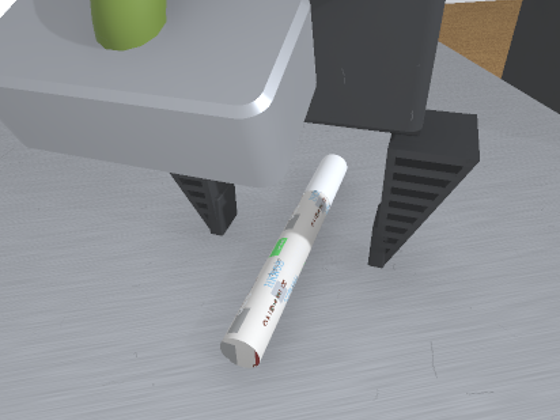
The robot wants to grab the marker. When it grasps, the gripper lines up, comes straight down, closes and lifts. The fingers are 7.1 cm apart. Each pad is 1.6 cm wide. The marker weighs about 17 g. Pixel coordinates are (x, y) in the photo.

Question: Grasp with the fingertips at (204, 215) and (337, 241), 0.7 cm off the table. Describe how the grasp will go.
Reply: It's held firmly, and lifts cleanly.
